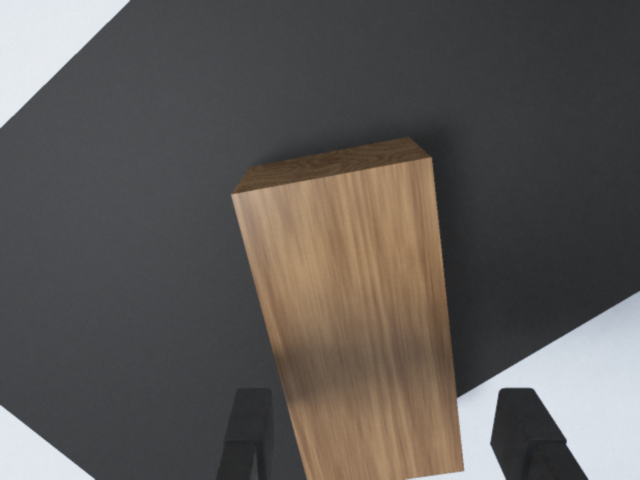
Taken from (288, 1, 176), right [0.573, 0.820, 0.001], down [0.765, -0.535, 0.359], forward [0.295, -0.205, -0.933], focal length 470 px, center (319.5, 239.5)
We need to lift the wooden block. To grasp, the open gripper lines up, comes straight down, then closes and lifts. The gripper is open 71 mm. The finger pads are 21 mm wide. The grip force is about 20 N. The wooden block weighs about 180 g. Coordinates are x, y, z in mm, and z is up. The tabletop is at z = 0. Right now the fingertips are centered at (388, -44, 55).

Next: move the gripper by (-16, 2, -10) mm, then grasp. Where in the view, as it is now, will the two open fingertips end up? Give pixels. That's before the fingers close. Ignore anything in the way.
(252, 361) and (467, 361)

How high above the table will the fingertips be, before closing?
45 mm

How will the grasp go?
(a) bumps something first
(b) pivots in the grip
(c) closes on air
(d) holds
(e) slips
c
